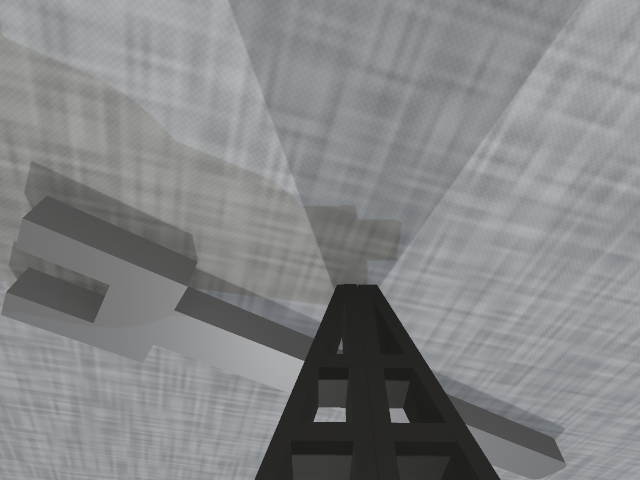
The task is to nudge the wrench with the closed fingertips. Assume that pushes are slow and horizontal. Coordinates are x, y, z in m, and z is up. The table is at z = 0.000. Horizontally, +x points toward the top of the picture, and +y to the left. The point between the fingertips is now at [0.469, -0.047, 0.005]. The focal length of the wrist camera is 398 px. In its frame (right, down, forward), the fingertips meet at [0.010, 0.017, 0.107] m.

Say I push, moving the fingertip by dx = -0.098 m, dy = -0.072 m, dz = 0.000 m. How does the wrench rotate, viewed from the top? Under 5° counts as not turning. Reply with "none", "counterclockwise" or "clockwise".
clockwise

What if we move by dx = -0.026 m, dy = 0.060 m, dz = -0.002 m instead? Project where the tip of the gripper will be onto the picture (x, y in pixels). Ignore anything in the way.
[160, 356]
